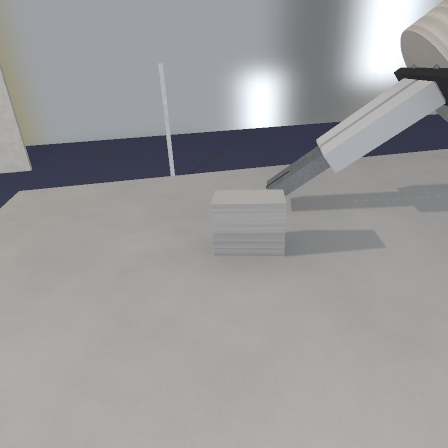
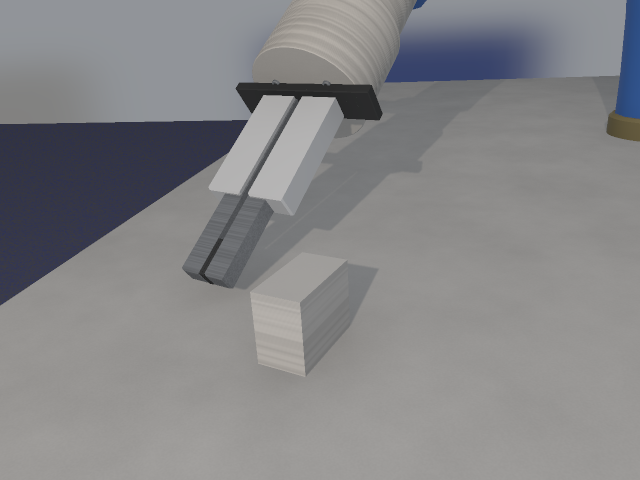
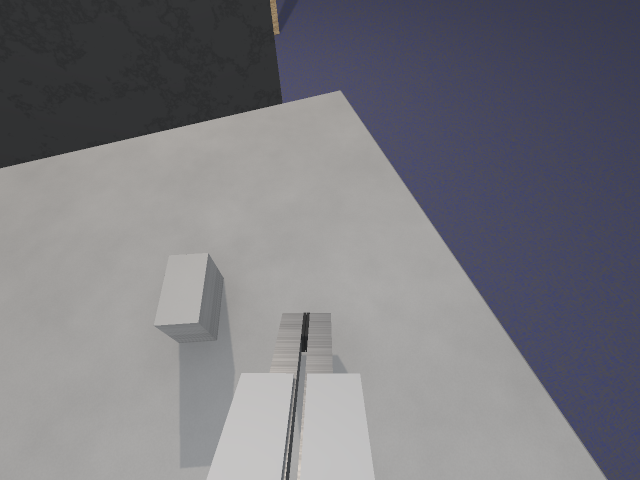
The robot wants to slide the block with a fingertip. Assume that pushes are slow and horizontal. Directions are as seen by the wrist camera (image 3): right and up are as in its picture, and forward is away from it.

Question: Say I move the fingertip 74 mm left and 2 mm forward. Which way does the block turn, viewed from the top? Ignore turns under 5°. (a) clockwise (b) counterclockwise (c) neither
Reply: a
